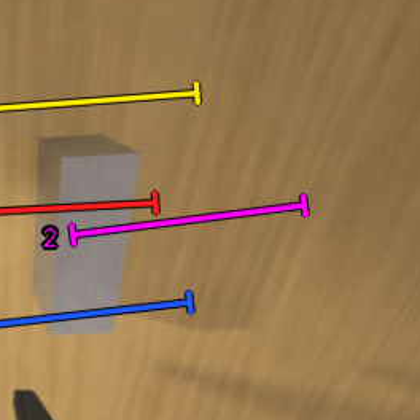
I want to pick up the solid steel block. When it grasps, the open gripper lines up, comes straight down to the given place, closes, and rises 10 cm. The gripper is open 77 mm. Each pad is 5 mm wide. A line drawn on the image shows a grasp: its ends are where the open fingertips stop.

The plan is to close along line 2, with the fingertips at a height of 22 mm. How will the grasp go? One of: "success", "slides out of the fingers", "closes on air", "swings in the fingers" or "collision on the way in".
collision on the way in
